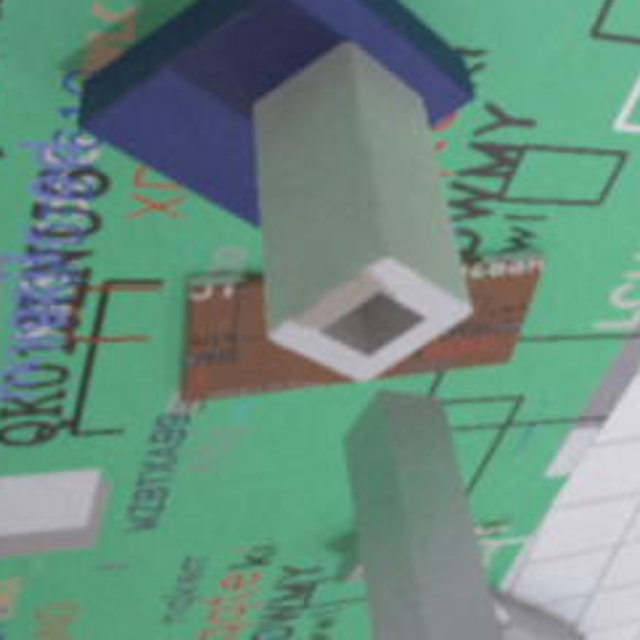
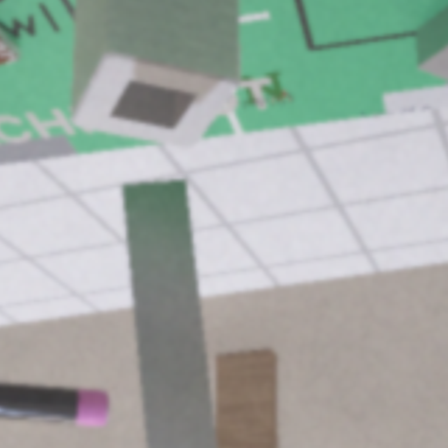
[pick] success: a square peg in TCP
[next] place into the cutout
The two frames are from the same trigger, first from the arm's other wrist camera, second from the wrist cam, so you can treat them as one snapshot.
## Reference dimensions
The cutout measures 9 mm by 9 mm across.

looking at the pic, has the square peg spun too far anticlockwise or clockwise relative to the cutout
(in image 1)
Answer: anticlockwise
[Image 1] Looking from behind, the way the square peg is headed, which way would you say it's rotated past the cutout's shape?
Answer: Counterclockwise.
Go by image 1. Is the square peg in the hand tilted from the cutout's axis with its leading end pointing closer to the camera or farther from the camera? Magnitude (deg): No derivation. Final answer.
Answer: Farther, 6.5°
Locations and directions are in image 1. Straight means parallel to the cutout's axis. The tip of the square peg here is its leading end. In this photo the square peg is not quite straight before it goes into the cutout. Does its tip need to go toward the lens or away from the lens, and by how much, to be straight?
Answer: Toward the lens, 6.5°
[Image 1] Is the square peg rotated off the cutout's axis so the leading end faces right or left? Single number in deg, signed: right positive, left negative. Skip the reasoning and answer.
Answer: -2.0
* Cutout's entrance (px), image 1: (374, 325)
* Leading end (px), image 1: (393, 417)
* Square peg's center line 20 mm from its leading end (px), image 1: (427, 591)
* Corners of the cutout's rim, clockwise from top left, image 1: (317, 332), (379, 291), (428, 318), (368, 357)
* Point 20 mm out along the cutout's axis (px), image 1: (398, 484)
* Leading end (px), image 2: (154, 197)
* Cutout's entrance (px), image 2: (152, 105)
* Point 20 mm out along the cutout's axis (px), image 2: (149, 252)
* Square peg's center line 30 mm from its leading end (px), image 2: (178, 426)
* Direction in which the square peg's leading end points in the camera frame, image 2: [-0.10, -0.96, 0.27]
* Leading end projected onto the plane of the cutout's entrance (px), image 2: (156, 107)
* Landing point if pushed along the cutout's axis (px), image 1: (378, 323)
